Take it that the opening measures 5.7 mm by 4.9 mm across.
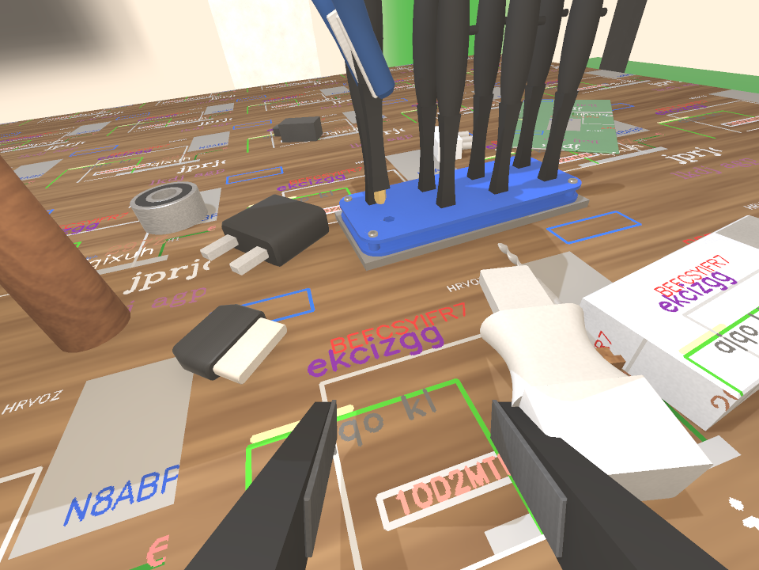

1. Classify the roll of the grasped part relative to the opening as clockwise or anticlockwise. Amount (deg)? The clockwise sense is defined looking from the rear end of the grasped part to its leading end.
Can't tell exactly from this view: probably between 27 degrees clockwise and 11 degrees anticlockwise. I'd look again from closer, or from another side.

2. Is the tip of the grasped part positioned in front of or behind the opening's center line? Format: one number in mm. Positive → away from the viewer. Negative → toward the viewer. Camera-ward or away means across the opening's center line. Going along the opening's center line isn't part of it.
-1.1

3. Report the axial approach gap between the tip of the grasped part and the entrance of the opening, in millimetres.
9.1

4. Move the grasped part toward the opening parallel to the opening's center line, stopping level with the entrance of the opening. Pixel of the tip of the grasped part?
[382, 220]

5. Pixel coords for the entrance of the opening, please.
[389, 219]

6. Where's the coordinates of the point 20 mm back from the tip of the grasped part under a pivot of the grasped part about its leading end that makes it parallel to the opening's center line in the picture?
[376, 156]

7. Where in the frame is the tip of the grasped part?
[380, 202]

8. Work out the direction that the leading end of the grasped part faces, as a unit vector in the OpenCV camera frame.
[0.09, 0.77, 0.63]
